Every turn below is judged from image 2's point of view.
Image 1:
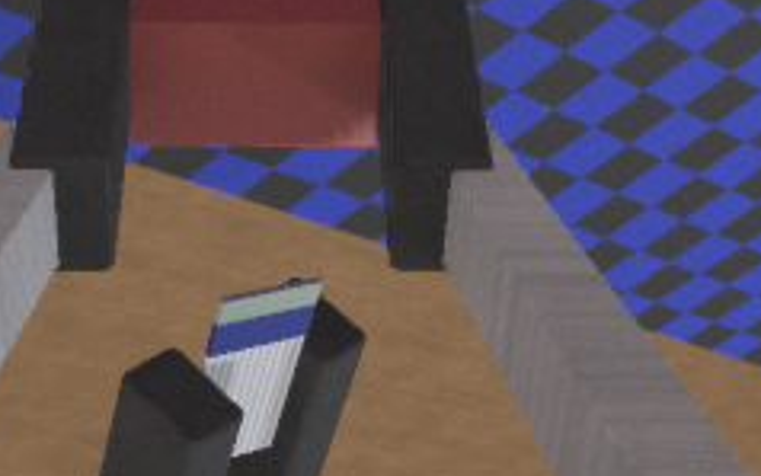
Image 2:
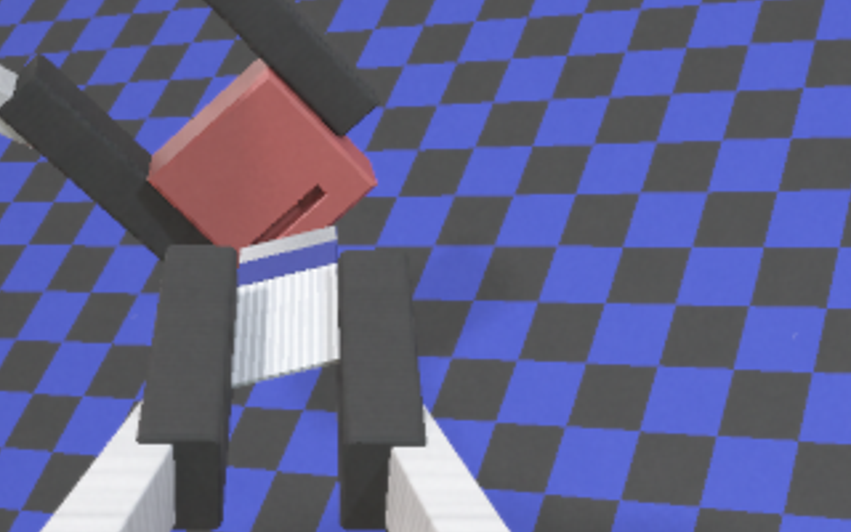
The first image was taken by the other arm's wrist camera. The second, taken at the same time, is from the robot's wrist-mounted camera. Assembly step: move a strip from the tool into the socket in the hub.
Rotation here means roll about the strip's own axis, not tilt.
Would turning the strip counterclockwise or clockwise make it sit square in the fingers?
clockwise
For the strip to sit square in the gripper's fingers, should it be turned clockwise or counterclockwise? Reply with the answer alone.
clockwise
